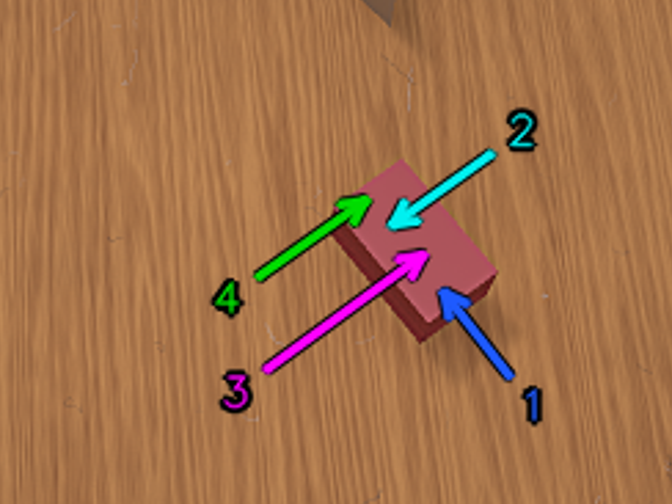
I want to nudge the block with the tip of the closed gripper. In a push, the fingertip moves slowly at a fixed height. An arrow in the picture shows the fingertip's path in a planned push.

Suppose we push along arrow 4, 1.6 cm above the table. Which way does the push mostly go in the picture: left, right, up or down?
right

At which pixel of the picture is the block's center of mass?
(411, 252)

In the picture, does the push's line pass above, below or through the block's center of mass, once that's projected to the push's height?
Above it

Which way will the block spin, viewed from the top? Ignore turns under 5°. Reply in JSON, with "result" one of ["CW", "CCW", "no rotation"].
{"result": "CW"}
